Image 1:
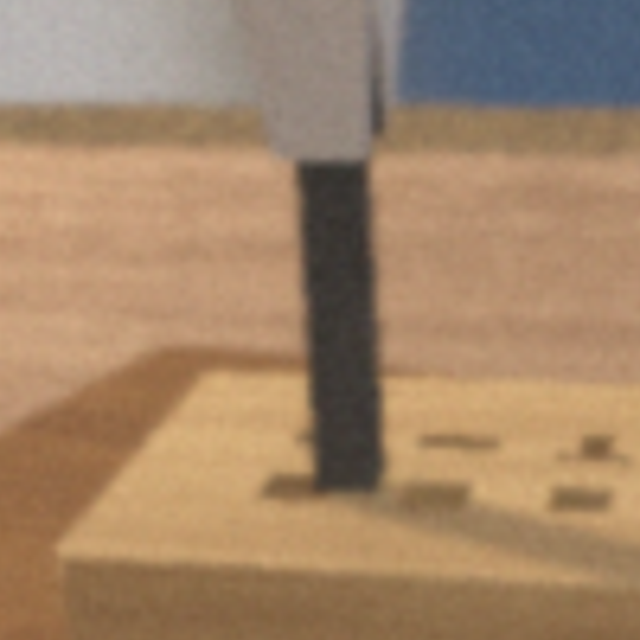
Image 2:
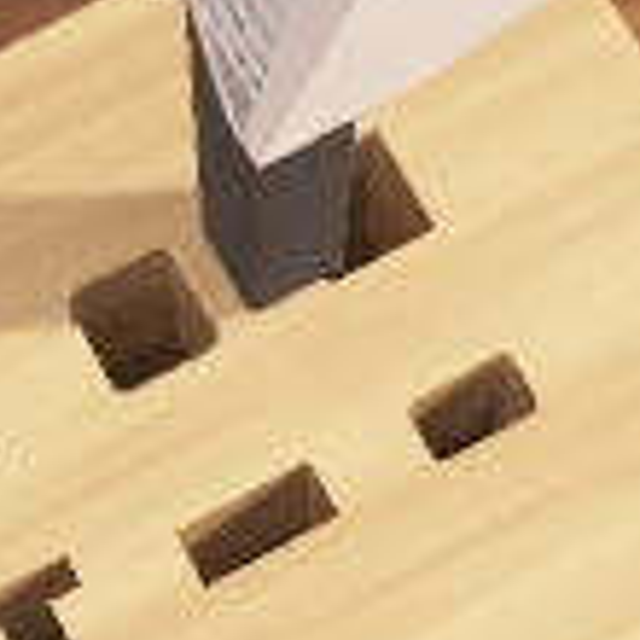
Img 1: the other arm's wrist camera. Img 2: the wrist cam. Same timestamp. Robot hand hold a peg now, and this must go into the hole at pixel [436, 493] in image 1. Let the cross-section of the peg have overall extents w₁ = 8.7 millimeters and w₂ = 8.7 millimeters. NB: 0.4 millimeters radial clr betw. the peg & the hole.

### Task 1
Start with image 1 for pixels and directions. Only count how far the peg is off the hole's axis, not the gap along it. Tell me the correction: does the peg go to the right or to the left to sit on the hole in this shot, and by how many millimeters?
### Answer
To the right, 12 millimeters

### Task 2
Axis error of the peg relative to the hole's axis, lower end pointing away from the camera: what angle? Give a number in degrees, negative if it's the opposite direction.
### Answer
0

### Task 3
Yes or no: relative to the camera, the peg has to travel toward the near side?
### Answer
Yes

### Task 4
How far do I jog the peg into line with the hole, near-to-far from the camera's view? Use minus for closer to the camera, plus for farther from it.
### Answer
-3 mm

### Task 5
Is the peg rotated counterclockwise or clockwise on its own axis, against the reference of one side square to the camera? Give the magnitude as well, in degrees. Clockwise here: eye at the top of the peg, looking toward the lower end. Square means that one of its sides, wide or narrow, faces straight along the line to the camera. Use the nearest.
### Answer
Can't tell exactly from this view: somewhere between 26° clockwise and 21° counterclockwise. I'd look again from closer, or from another side.
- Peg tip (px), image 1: [350, 481]
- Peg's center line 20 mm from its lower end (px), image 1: [342, 341]
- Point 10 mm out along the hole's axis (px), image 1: [433, 423]
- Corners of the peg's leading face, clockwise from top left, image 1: [326, 468], [388, 470], [375, 494], [312, 491]
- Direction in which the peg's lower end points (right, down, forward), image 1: [0.06, 0.98, 0.21]
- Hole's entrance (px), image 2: [141, 318]
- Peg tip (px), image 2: [272, 245]
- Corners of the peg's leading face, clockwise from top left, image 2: [198, 225], [293, 174], [346, 265], [250, 317]
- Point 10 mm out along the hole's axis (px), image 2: [135, 281]
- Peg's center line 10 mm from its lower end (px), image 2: [272, 204]
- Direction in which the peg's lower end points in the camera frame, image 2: [0.04, 0.21, 0.98]
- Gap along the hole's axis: 0.1 cm
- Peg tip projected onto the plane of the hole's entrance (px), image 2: [272, 250]
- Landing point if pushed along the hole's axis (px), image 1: [350, 489]
